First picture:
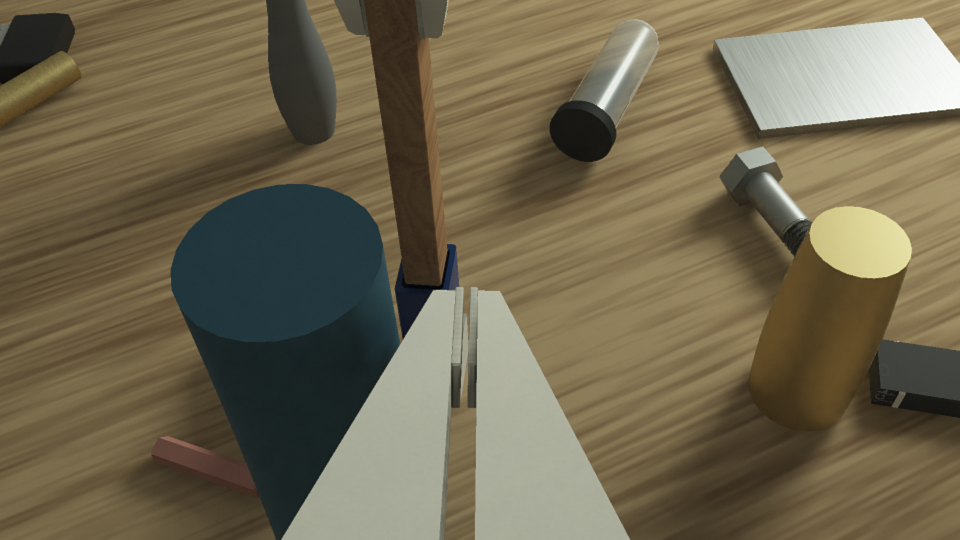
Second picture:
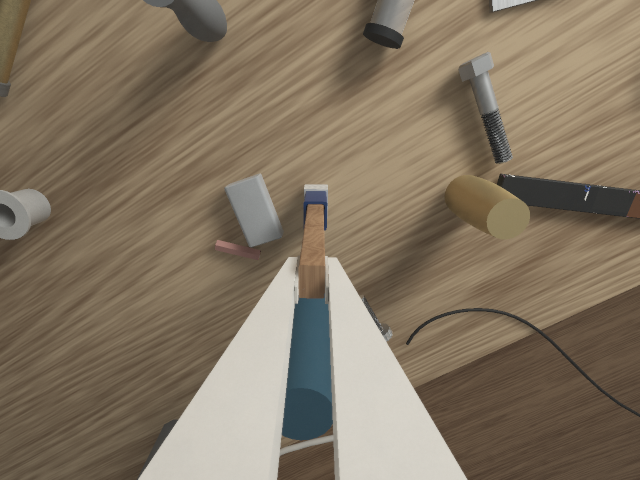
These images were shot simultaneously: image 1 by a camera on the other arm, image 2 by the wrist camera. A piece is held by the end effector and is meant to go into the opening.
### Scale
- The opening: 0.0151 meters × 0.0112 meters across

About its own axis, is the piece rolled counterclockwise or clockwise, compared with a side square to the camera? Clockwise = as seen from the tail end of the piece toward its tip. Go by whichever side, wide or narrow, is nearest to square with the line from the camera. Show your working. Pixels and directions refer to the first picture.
Across its tip, its midline runs from (408, 264) to (444, 266)
Square to the camera, that would run from (408, 267) to (444, 263)
So it's rolled about 14° clockwise
So: clockwise
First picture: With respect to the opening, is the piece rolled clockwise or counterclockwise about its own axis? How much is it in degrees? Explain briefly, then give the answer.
Across its tip, its midline runs from (408, 264) to (444, 266)
Matched to the opening, that would run from (408, 264) to (444, 266)
So it's rolled about 0°
So: 0 degrees
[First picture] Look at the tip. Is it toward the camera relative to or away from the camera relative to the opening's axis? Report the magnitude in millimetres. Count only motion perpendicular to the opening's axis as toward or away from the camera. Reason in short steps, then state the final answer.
The first picture: tip at (426, 265), opening at (425, 267)
The second picture: tip at (315, 215), opening at (315, 216)
Let g be the gap along the axis, d the offset away from the first picture's camera, and s the offset to the right in the first picture
s ≈ 0.2 mm
In the first picture it looks 0.5 mm out along the axis: 0.66 g + 0.75 d = 0.5
In the second picture it looks -0.5 mm out along the axis: 0.27 g - 0.93 d - 0.26 s = -0.5
Solving: g = 0.2 mm, d = 0.5 mm
So: 0.5 mm away
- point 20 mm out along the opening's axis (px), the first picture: (420, 217)
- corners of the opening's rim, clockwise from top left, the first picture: (410, 246), (449, 248), (442, 289), (401, 287)
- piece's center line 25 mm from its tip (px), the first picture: (419, 201)
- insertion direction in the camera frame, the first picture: [0.03, 0.65, 0.76]
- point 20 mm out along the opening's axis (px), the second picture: (314, 225)
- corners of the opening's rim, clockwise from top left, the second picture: (306, 204), (324, 204), (323, 227), (306, 227)
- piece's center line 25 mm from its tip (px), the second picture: (314, 227)
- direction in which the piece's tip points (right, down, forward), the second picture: [0.01, -0.35, 0.94]
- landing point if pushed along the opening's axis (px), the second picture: (315, 215)
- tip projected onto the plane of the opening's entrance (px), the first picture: (426, 266)
